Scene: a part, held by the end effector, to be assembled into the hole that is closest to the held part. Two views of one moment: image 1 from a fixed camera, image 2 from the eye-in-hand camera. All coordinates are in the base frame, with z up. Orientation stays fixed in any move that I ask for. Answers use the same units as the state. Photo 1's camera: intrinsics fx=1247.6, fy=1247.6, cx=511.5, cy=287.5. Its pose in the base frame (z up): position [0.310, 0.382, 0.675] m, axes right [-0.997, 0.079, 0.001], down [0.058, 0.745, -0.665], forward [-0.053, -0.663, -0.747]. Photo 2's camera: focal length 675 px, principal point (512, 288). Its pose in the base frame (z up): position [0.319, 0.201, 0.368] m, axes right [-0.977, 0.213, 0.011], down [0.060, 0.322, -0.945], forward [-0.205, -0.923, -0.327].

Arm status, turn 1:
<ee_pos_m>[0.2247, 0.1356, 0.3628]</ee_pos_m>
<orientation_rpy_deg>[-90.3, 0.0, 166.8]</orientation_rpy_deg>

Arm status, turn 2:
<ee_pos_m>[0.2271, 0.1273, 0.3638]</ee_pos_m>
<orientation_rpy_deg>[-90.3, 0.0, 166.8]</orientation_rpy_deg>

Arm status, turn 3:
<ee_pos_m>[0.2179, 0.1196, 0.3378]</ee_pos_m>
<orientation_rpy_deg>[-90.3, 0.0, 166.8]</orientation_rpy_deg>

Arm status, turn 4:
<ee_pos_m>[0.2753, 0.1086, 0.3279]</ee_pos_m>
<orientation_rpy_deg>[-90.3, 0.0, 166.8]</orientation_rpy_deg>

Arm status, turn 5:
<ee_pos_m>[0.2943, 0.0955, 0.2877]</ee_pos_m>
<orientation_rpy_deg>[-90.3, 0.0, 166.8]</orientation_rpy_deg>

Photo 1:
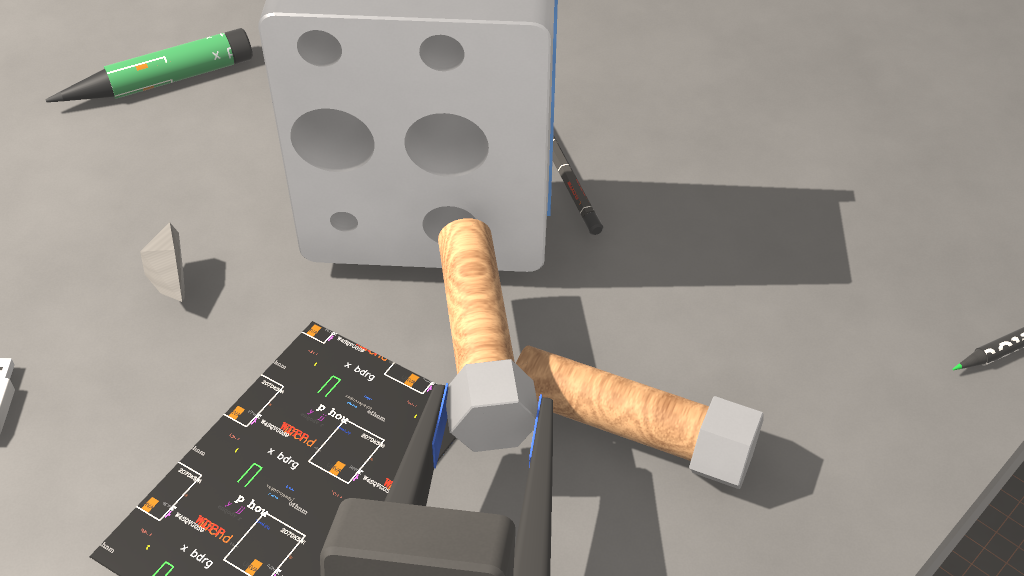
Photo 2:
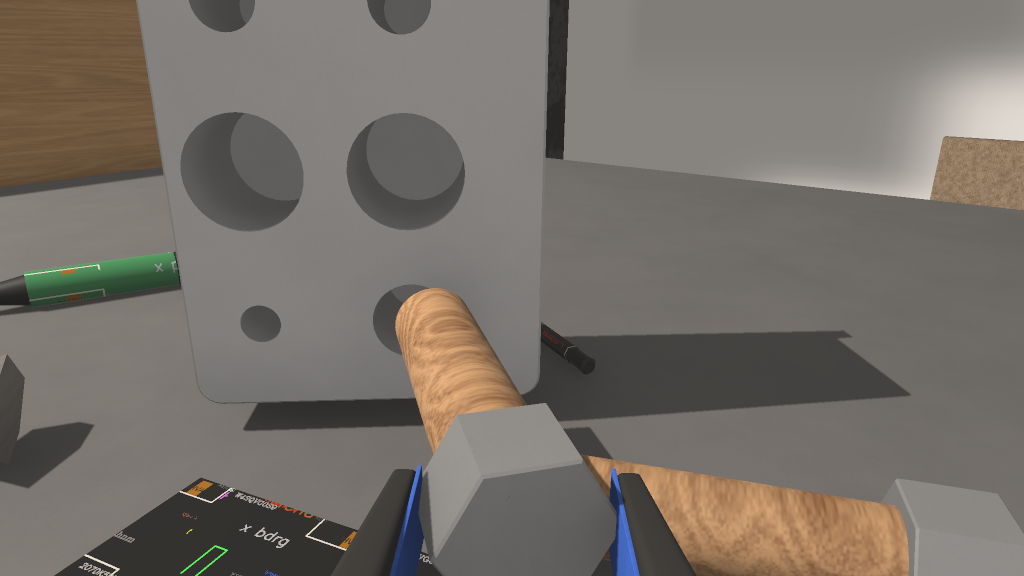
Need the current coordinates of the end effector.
[0.2943, 0.0955, 0.2877]
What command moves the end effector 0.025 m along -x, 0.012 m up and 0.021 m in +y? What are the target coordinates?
[0.2693, 0.1165, 0.2997]
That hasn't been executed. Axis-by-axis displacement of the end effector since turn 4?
[0.0190, -0.0131, -0.0402]
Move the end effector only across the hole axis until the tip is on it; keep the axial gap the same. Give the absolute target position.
[0.3012, 0.0945, 0.2853]
